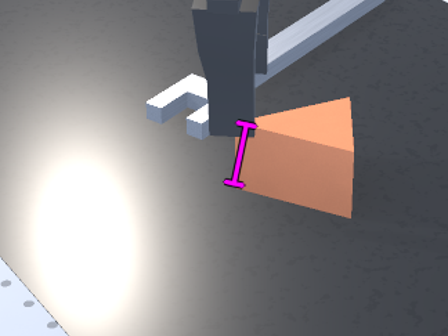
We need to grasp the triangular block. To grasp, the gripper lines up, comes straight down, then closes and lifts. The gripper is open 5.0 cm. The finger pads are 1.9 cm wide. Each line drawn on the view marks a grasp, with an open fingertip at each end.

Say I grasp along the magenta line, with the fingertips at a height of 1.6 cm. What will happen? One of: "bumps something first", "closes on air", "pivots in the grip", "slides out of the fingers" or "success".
success
